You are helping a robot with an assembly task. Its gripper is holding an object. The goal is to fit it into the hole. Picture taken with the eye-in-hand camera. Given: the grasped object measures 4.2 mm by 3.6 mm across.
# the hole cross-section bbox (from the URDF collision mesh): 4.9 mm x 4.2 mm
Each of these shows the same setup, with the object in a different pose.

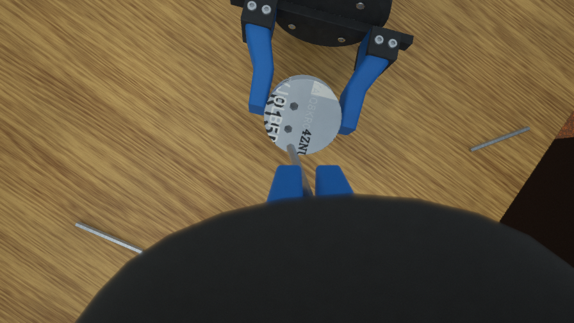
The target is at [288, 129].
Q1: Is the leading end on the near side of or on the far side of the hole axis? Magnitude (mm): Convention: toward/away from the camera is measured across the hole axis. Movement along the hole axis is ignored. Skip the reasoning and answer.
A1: far side, 3.4 mm
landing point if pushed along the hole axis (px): [290, 135]

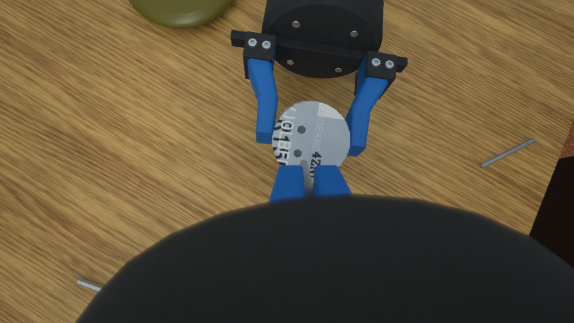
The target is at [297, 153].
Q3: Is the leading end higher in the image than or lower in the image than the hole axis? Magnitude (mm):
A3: lower, 2.7 mm
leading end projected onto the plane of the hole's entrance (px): [302, 158]

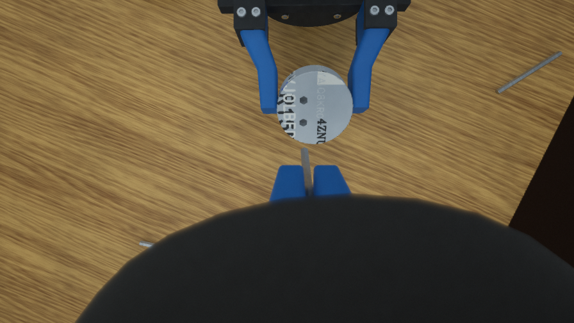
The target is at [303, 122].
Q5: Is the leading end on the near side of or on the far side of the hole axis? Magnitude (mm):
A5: far side, 5.0 mm
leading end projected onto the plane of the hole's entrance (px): [302, 130]

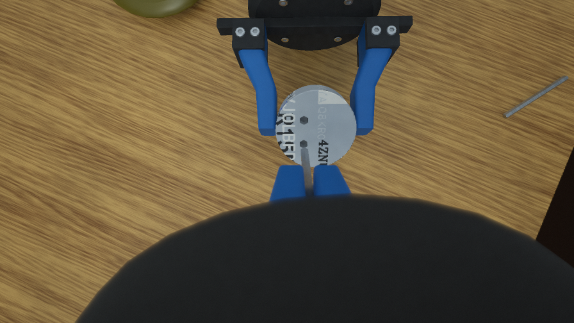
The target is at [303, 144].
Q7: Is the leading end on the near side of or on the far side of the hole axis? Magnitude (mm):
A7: 0.0 mm
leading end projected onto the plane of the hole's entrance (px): [303, 144]

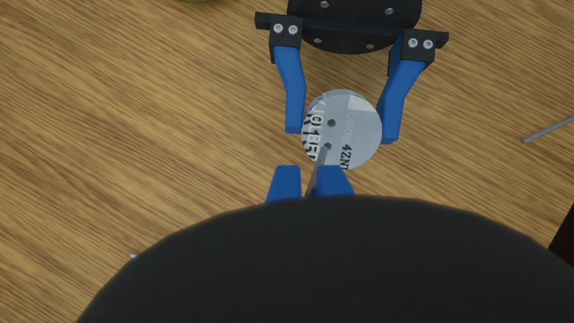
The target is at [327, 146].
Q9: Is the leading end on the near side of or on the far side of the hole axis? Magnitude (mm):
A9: near side, 3.5 mm
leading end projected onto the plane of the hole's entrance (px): [323, 141]

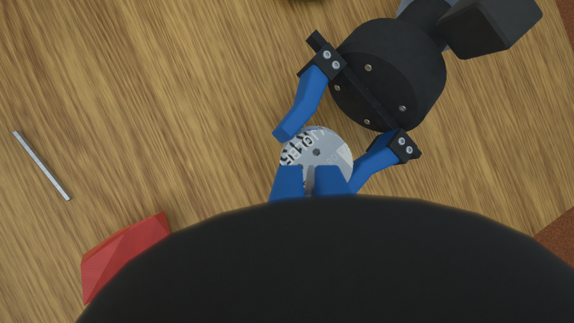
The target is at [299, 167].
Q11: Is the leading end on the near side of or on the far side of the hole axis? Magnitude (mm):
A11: near side, 3.6 mm
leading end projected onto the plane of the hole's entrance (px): [308, 159]

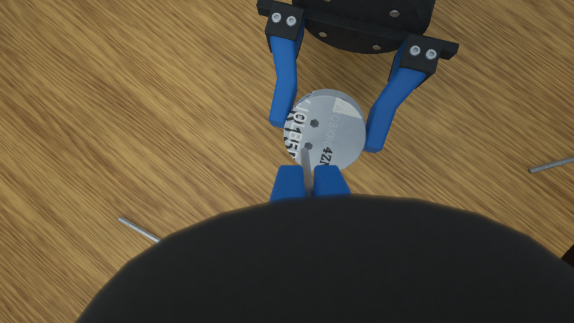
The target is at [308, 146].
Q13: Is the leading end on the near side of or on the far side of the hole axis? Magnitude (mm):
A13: near side, 0.4 mm
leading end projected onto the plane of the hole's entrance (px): [306, 144]

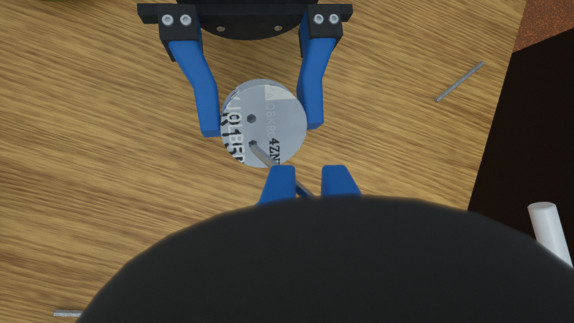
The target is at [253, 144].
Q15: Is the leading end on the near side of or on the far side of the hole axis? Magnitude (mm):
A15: 0.0 mm
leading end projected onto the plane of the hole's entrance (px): [252, 144]
